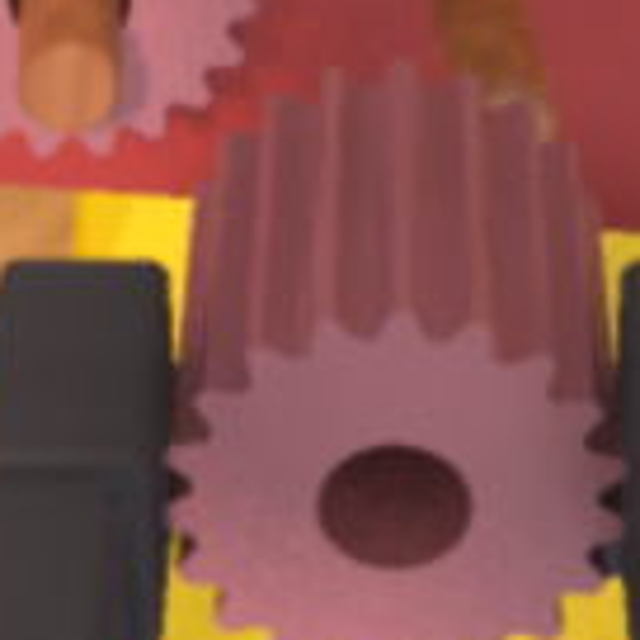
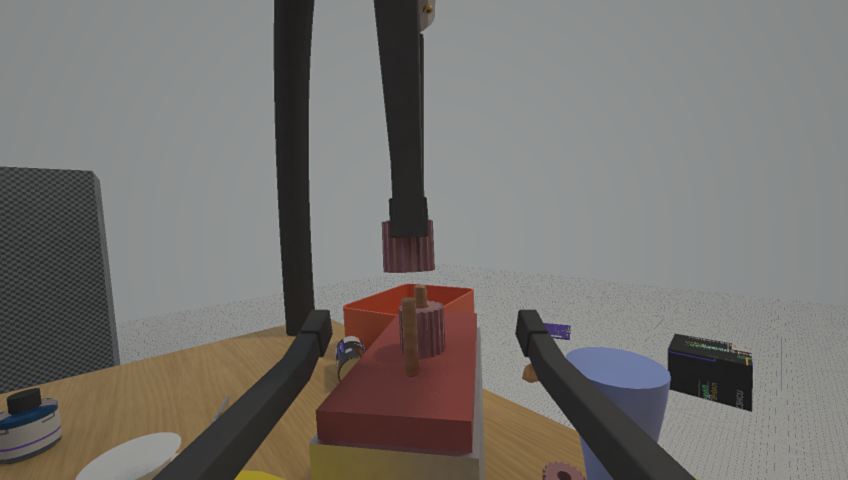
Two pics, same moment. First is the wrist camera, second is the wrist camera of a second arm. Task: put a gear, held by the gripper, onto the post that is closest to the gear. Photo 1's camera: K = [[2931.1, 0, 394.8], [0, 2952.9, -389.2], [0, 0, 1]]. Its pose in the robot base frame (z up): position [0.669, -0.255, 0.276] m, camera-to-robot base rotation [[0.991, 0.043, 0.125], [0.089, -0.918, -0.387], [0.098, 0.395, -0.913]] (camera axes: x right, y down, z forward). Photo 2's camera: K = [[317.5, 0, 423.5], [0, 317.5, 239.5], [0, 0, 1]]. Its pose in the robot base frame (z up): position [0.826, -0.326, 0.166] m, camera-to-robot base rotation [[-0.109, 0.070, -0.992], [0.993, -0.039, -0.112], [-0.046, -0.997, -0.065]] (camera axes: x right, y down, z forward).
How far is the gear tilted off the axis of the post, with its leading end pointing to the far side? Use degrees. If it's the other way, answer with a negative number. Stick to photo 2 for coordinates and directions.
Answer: -6
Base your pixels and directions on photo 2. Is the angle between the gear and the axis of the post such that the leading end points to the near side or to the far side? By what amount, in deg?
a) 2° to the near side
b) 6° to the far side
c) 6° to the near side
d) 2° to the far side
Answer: c
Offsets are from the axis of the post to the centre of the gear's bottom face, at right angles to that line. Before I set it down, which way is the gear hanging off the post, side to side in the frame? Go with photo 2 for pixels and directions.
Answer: Right
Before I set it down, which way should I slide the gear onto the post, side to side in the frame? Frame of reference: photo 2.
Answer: Left
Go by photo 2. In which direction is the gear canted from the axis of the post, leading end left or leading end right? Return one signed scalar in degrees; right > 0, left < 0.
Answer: -1
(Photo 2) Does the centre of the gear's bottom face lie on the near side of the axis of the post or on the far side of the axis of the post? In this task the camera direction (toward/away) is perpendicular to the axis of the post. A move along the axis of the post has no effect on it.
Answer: Far side
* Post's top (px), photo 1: [507, 130]
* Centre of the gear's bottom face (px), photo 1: [394, 237]
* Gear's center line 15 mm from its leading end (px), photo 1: [394, 417]
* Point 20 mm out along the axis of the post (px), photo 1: [559, 346]
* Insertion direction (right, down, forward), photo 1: [-0.10, -0.39, 0.91]
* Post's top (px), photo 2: [408, 298]
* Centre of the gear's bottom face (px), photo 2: [409, 270]
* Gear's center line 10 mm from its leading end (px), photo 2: [408, 248]
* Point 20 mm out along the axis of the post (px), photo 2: [405, 250]
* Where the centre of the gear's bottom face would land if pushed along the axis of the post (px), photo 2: [410, 294]
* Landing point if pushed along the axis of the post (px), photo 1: [377, 131]
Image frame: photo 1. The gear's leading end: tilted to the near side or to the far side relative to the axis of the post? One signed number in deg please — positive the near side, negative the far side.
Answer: -1
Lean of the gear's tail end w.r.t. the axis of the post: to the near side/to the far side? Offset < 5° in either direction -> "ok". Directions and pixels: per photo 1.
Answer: ok
